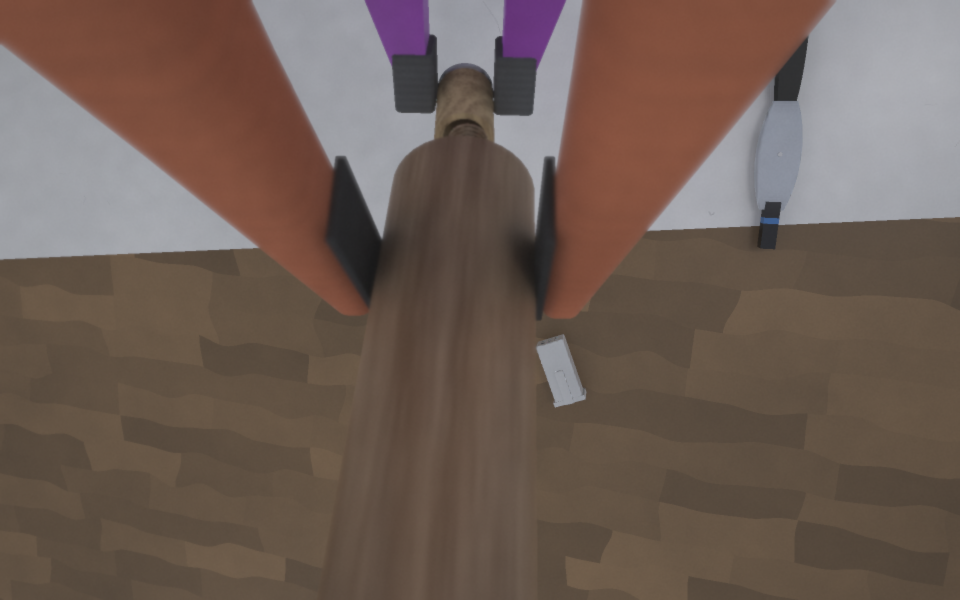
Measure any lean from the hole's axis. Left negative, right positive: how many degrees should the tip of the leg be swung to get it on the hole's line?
-3°
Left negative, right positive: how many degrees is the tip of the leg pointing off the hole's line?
3°
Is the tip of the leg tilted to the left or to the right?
The tip is tilted to the right.
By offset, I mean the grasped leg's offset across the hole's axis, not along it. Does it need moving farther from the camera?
Yes.
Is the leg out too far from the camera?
No
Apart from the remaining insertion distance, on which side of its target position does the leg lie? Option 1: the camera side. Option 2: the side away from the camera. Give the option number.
1
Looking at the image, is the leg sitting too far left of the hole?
No
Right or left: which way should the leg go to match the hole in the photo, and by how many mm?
Left, 1 mm
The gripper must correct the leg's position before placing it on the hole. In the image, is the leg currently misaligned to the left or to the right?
To the right
